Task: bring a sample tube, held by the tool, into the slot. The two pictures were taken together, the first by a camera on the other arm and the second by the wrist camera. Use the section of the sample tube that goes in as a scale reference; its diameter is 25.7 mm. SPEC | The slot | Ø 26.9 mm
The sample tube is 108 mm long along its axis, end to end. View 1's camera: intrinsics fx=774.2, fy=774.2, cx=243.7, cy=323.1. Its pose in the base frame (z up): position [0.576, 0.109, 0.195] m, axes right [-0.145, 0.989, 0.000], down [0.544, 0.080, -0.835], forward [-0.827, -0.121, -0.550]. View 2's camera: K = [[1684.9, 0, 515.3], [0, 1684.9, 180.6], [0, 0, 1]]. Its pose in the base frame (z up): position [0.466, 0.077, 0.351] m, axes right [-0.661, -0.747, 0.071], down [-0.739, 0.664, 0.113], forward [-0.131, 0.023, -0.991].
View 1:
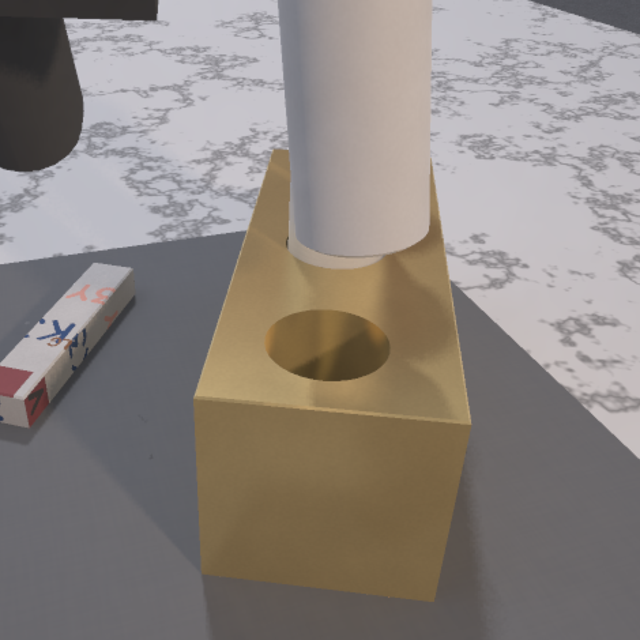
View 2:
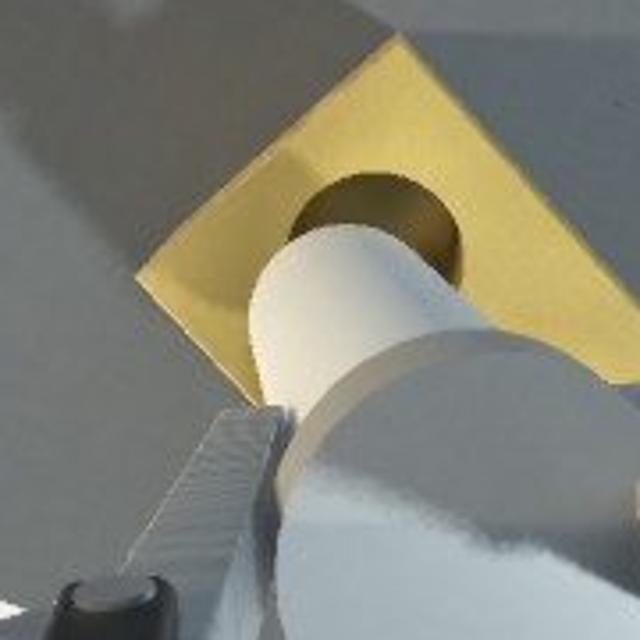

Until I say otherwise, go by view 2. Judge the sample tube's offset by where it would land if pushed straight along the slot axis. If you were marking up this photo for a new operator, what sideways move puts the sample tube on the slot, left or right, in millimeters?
Right, 3.8 mm

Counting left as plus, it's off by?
3.8 mm

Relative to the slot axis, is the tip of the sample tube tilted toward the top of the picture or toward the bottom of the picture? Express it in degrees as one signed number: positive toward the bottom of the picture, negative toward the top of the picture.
1.5

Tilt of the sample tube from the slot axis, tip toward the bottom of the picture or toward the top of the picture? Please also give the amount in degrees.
1.5 degrees down

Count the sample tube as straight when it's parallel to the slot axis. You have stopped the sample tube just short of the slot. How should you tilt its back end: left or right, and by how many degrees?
Left, 7.3°

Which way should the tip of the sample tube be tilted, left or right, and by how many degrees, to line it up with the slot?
Right, 7.3 degrees

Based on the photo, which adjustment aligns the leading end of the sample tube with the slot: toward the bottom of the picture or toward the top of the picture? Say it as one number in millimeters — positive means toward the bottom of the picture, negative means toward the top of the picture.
-3.5

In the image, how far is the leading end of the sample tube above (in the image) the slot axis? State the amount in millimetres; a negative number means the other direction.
-3.5
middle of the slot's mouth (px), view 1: [327, 342]
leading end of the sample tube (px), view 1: [361, 233]
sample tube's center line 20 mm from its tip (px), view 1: [358, 131]
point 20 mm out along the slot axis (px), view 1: [332, 260]
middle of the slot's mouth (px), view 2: [375, 260]
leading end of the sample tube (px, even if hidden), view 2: [344, 318]
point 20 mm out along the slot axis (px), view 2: [373, 284]
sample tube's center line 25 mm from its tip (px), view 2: [365, 352]
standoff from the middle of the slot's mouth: 26.5 mm
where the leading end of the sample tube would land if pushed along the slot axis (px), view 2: [350, 284]
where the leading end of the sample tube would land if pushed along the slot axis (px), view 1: [351, 344]

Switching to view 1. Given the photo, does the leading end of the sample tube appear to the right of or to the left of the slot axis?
right

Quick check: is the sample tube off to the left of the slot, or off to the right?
It's off to the right.
